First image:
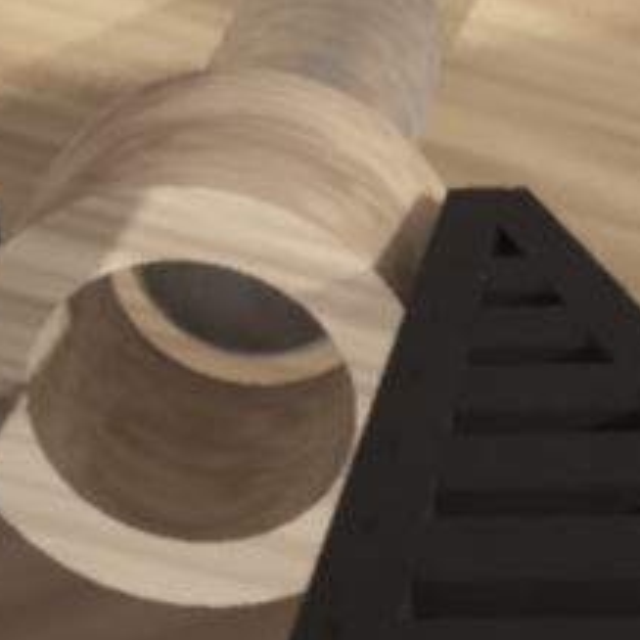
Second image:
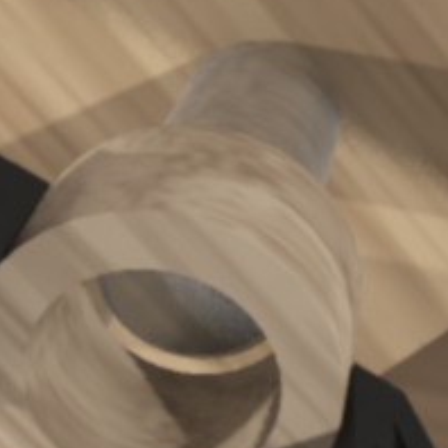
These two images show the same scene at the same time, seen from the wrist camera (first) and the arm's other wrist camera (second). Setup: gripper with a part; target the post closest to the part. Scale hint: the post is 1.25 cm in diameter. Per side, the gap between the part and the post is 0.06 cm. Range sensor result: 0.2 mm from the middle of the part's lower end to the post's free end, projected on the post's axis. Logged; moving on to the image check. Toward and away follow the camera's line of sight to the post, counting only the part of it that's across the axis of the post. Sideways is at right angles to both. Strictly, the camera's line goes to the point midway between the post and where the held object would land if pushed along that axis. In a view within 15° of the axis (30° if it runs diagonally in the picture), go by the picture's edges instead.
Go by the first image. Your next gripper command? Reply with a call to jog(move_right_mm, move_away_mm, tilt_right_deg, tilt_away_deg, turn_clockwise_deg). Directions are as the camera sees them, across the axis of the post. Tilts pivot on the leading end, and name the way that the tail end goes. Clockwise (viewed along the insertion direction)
jog(-0.1, -0.2, 0, 0, 0)
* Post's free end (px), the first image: (252, 254)
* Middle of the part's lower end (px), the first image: (251, 260)
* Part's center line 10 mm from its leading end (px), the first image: (201, 382)
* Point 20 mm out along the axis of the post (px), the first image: (139, 531)
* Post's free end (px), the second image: (194, 277)
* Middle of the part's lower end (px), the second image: (196, 276)
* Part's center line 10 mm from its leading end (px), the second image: (159, 366)
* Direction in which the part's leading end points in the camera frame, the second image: [0.01, -0.34, 0.94]
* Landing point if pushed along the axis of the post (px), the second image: (196, 274)
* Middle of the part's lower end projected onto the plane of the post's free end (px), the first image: (252, 258)
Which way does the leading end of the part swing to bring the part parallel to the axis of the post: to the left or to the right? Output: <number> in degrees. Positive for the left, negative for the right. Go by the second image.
0
